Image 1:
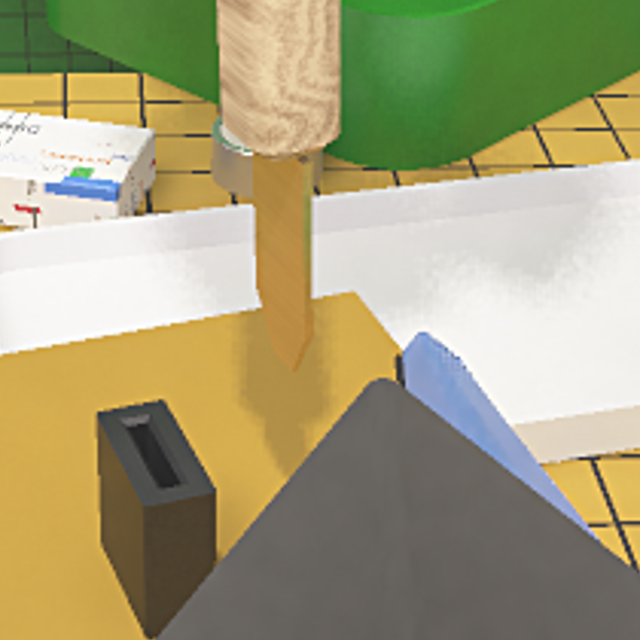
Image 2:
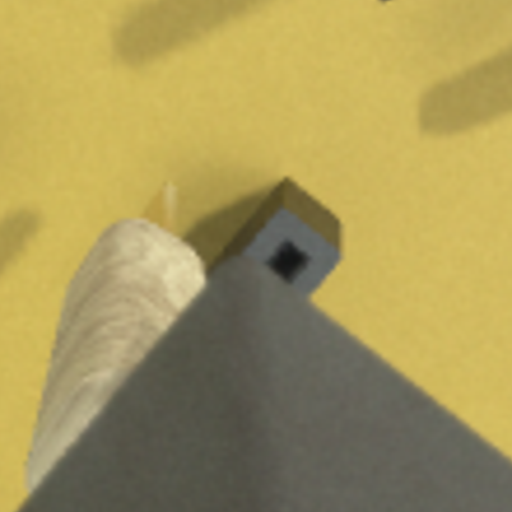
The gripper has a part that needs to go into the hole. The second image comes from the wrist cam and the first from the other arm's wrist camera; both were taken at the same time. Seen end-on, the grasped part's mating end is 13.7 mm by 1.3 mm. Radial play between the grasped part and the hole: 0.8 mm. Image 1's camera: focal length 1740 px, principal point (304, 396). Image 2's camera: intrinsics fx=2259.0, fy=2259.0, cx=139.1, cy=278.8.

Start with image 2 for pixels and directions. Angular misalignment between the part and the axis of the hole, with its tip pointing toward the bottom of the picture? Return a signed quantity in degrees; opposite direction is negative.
-1
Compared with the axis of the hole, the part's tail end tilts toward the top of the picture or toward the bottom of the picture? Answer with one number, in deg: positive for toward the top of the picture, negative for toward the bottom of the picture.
-1
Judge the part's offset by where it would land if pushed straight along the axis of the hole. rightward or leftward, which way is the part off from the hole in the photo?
leftward
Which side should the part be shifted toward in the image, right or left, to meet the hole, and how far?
Right, 13.7 mm
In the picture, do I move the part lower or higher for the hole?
Move it lower in the picture.
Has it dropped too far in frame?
No
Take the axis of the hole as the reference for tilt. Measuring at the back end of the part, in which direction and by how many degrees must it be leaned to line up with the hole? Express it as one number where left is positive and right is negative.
+3°
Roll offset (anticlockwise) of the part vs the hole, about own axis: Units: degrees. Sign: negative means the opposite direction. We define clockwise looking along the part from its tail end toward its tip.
6
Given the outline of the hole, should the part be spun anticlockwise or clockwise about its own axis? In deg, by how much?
clockwise, 6 deg
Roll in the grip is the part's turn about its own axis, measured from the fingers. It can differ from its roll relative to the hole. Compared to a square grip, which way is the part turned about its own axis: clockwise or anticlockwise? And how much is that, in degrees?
anticlockwise, 6 deg
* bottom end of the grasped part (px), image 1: (285, 361)
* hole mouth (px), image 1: (154, 450)
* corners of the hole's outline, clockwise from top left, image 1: (127, 421), (146, 417), (182, 481), (161, 485)
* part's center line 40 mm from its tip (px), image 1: (279, 90)
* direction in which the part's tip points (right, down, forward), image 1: [0.01, 0.80, 0.60]
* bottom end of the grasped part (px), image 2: (141, 219)
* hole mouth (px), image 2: (256, 298)
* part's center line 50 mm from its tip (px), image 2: (130, 324)
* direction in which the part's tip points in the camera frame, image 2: [0.02, -0.23, 0.97]
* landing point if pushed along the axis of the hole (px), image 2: (148, 203)
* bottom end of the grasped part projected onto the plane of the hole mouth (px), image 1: (282, 428)
